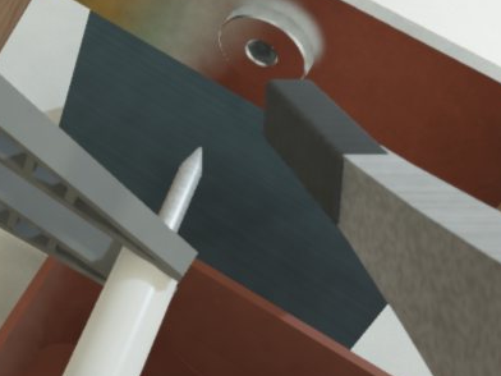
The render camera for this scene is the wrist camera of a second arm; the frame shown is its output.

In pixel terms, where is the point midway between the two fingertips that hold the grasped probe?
[178, 285]
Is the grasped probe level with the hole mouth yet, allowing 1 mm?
no
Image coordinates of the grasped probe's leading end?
[200, 148]
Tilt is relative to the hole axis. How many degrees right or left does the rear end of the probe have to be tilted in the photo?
8° left.
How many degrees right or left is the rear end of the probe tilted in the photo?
8° right.
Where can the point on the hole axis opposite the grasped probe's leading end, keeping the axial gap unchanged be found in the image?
[200, 141]
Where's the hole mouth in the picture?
[261, 53]
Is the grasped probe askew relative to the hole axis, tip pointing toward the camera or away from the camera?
away
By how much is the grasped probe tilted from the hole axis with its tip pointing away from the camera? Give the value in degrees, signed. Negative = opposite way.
6
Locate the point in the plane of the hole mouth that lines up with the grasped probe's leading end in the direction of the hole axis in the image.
[260, 59]
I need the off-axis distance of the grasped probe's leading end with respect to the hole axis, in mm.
1.8
